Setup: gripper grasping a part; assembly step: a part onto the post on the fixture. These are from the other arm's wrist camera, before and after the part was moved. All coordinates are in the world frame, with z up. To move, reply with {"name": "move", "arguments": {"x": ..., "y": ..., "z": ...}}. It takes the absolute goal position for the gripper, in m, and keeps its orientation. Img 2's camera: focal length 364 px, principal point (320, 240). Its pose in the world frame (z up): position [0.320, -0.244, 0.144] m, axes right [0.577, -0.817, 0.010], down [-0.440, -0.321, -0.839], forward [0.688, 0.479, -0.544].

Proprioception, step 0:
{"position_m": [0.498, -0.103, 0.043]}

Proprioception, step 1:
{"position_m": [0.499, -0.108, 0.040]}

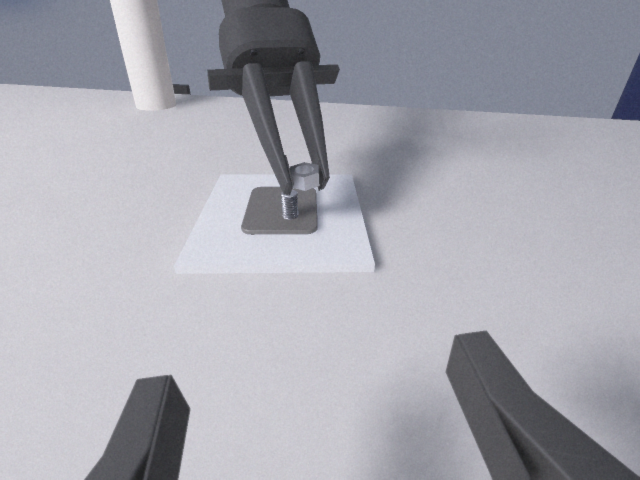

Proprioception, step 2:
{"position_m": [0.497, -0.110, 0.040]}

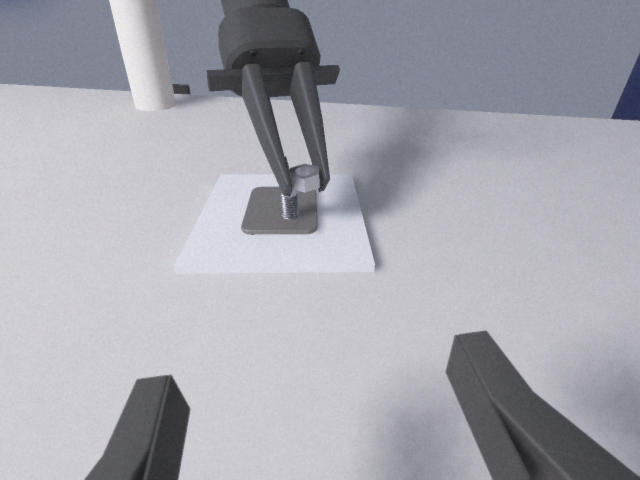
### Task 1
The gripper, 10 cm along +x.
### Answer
{"name": "move", "arguments": {"x": 0.597, "y": -0.110, "z": 0.040}}
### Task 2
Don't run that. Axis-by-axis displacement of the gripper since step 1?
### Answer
[-0.002, -0.002, 0.000]
